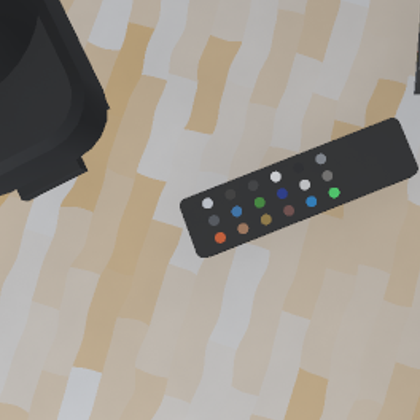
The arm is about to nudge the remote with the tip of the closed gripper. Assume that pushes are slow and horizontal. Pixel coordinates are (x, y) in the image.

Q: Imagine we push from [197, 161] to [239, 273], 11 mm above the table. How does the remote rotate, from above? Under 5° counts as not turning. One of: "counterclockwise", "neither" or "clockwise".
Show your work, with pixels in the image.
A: In the image, it goes mostly down.
The center of mass is at [299, 187].
The push's line passes left of the center of mass.
Pushing down, left of the center of mass, turns it counterclockwise.
Answer: counterclockwise
